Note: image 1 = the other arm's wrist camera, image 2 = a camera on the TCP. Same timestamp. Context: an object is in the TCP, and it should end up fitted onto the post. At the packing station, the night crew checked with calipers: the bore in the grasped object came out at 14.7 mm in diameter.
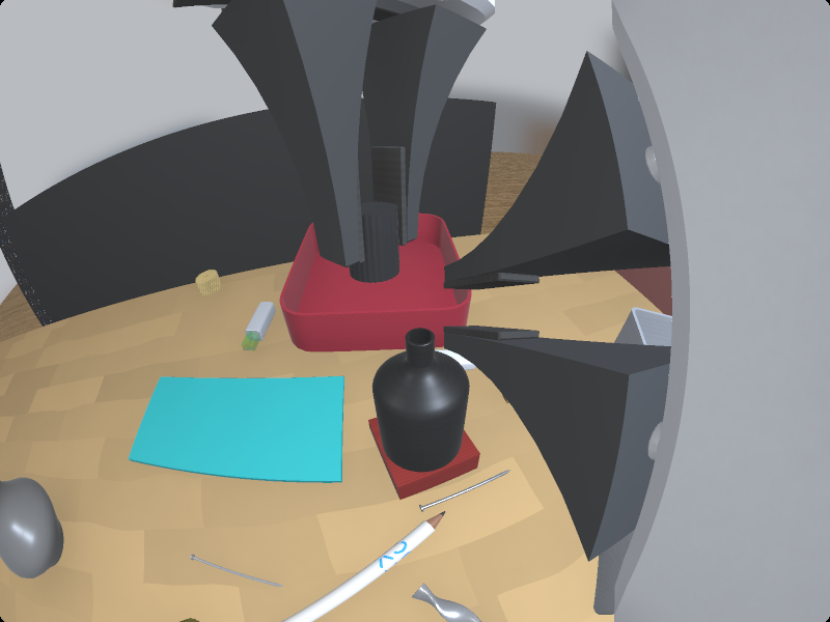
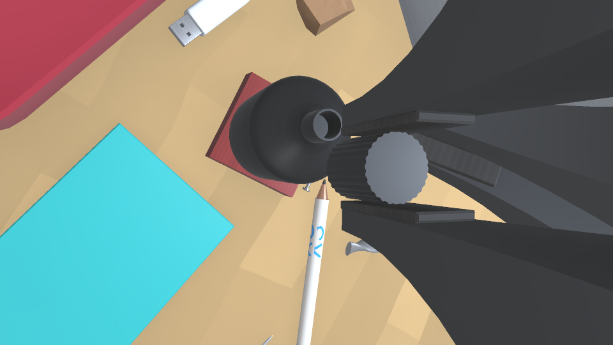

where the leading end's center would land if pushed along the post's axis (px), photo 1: (382, 347)
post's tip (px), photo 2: (328, 124)
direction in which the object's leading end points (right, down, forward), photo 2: [-0.34, 0.00, 0.94]
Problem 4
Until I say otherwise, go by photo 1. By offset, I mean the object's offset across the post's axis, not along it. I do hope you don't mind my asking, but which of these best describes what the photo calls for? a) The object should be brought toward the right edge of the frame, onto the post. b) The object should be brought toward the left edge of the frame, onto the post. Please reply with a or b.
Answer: a
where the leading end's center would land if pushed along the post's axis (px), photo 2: (310, 166)
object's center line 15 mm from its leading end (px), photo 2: (379, 168)
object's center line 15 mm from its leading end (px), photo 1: (372, 232)
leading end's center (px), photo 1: (374, 271)
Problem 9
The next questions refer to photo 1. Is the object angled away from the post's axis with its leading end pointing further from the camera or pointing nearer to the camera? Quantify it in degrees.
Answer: 1° nearer
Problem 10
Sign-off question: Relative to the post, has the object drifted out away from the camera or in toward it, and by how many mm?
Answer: In toward the camera, 6.5 mm
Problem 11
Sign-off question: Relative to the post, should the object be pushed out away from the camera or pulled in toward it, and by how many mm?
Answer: Out away from the camera, 6.5 mm
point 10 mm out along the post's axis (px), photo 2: (339, 122)
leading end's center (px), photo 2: (353, 168)
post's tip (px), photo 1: (419, 336)
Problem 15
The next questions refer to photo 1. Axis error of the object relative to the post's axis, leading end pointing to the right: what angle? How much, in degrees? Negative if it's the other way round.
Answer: -1
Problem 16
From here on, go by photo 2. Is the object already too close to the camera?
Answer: Yes
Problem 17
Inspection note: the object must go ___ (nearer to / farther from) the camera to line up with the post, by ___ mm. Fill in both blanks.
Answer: Farther from, 8.8 mm
